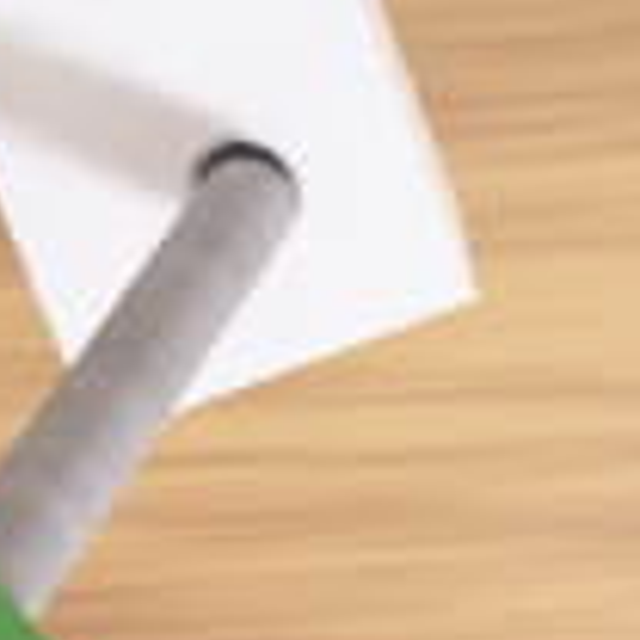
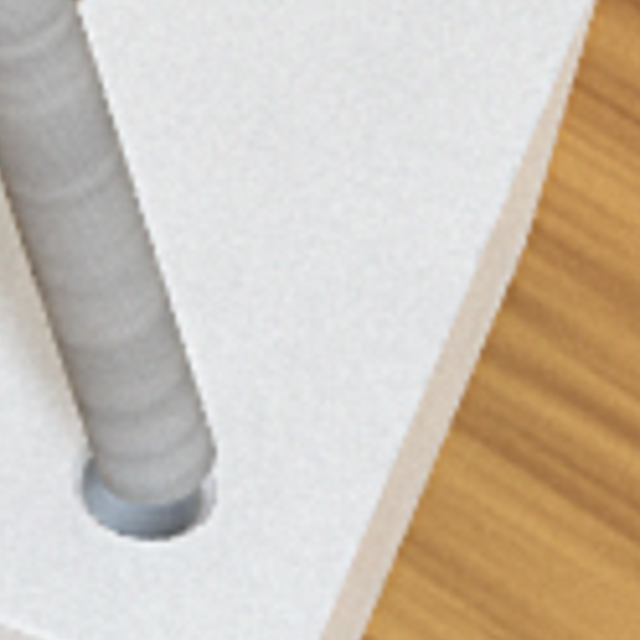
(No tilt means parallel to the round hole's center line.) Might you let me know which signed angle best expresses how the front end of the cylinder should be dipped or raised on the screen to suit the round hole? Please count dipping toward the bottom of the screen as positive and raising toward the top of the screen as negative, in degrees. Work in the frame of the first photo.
+12.6°
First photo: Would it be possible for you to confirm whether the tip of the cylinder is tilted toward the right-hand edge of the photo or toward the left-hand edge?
It is tilted toward the right-hand edge.
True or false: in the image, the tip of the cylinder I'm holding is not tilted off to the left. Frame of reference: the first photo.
True
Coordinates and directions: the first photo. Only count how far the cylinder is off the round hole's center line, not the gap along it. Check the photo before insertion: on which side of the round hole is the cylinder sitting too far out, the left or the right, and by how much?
The right, 0.7 mm
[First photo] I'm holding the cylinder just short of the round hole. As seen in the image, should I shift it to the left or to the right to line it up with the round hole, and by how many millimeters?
To the left, 0.7 mm
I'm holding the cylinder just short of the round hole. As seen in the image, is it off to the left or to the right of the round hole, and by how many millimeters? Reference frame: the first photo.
To the right, 0.7 mm
